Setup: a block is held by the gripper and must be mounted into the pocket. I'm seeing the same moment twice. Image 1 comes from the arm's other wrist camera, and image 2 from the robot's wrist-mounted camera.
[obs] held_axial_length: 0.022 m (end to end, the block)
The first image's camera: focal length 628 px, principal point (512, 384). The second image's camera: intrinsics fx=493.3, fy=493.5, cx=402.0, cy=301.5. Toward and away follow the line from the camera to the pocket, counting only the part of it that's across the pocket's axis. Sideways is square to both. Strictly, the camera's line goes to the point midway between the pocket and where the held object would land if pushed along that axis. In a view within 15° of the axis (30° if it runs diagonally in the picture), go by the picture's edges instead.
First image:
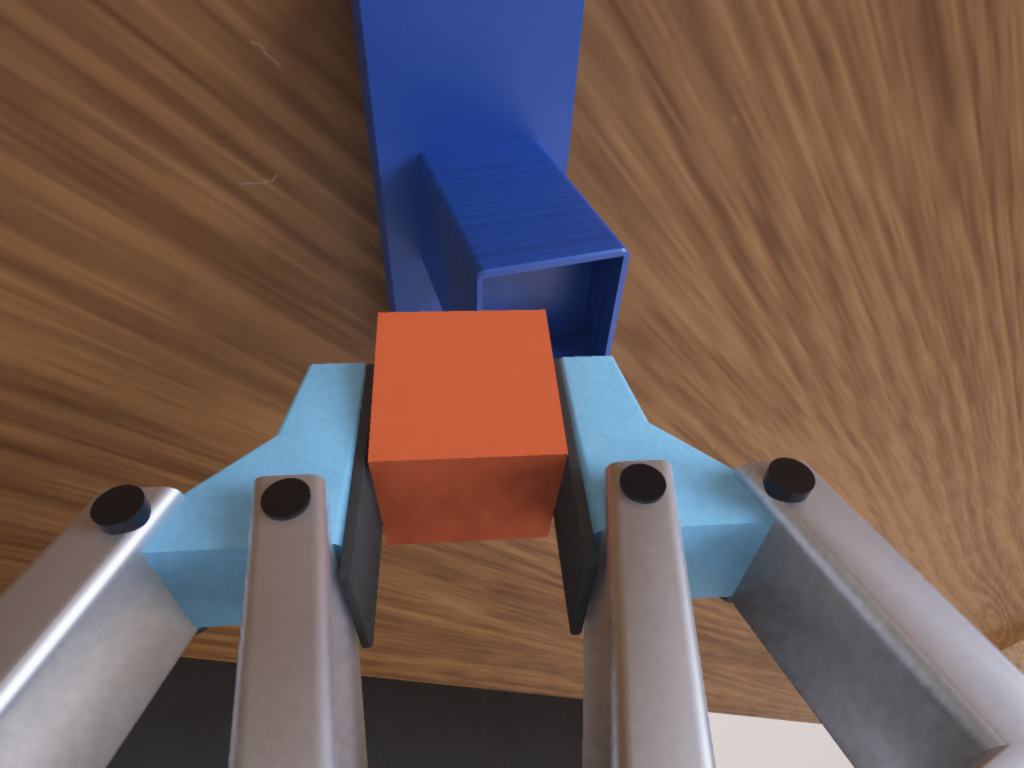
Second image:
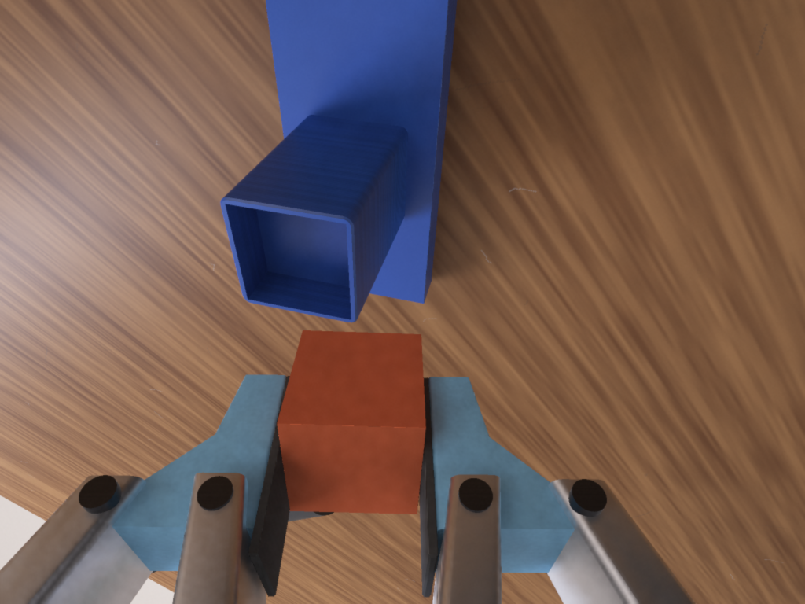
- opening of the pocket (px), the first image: (549, 325)
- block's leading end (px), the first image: (463, 364)
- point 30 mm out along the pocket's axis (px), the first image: (623, 452)
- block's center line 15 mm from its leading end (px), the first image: (467, 456)
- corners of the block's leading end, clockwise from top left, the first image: (378, 312), (545, 309), (531, 406), (393, 410)
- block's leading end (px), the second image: (362, 376)
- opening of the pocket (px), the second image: (292, 265)
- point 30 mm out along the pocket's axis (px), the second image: (217, 373)
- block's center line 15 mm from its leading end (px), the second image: (356, 438)
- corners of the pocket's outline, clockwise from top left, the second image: (225, 203), (346, 224), (351, 319), (247, 299)
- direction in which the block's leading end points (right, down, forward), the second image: [0.00, -0.56, 0.83]
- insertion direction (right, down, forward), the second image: [0.24, -0.64, 0.73]
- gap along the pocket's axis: 16 mm
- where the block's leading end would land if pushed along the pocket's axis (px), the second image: (384, 319)
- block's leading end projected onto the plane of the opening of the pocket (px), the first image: (435, 297)

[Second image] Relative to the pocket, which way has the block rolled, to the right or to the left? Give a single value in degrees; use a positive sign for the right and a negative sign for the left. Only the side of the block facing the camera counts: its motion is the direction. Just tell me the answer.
0

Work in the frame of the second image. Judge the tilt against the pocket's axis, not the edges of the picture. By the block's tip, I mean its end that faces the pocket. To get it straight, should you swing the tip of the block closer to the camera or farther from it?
closer

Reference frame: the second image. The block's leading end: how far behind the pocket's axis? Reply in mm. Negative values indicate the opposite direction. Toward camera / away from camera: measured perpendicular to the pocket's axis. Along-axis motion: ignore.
1

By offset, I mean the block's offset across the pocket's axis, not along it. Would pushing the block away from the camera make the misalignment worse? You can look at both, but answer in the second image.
Yes

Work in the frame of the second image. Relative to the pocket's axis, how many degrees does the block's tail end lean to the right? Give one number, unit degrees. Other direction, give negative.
9

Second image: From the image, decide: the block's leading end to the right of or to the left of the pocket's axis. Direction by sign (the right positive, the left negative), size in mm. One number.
22

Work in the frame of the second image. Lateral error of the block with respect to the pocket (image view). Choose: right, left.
Right
